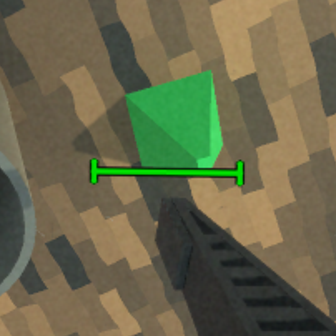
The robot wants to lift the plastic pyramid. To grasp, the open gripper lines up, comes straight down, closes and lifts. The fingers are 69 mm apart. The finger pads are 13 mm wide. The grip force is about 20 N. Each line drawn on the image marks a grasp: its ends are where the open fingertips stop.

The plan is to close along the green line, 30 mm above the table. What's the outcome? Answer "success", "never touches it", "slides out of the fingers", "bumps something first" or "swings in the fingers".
slides out of the fingers
